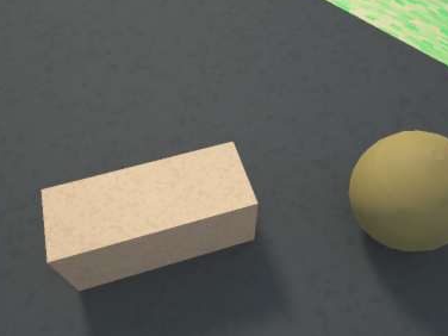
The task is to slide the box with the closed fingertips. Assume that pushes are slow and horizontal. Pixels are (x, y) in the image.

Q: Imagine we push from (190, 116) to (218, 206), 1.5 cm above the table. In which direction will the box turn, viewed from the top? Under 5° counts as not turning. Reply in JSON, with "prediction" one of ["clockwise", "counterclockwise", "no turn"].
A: {"prediction": "clockwise"}
